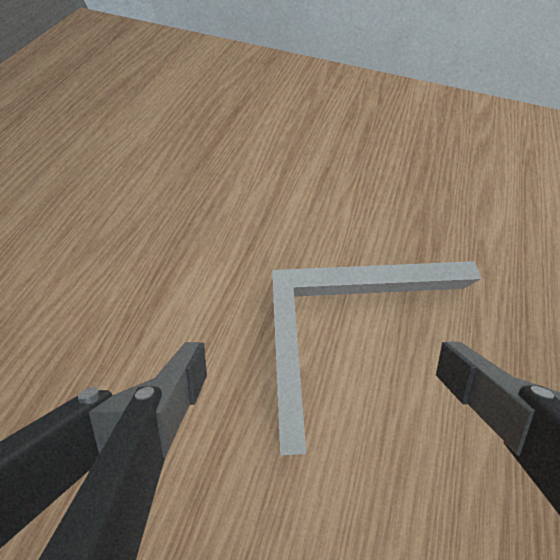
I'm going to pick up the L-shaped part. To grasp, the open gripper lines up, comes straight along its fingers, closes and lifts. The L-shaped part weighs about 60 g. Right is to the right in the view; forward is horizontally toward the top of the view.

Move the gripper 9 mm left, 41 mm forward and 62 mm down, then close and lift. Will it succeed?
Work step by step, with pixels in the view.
Open fingertips: (223, 308) and (359, 308)
Their height above the table: 15 mm
Way in: clear.
The fingers overlap it by 11 mm from their tips.
Width at the pads: 14 mm
Once gripped, the pads press on it head-on.
Weight: about 60 g
Center of mass: (340, 310)
The pads can hold that.
Answer: Yes.

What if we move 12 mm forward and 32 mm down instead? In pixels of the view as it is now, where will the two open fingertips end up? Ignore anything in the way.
(223, 343) and (398, 343)
